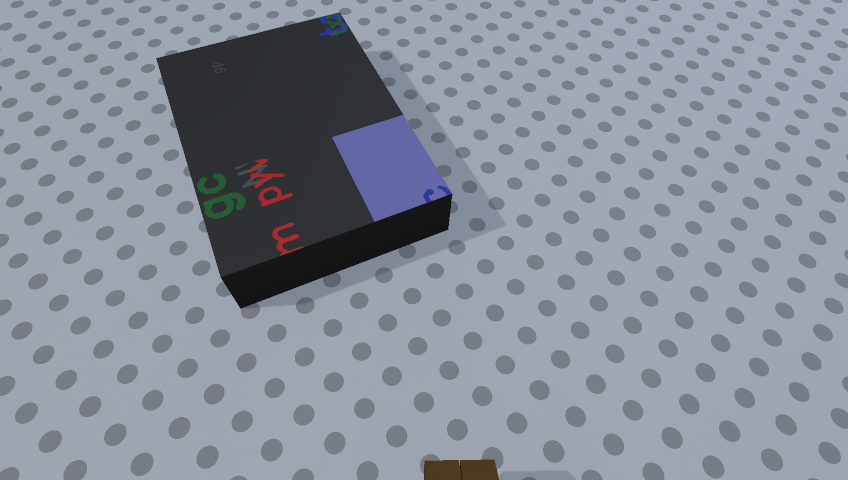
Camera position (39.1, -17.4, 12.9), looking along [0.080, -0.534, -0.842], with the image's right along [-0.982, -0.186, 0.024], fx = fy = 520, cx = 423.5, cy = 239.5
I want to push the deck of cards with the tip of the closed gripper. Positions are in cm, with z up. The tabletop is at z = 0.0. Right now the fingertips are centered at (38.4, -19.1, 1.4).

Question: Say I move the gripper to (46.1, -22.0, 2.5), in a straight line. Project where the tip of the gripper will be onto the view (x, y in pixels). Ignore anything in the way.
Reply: (144, 269)

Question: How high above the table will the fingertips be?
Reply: 2.5 cm

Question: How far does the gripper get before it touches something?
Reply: All the way
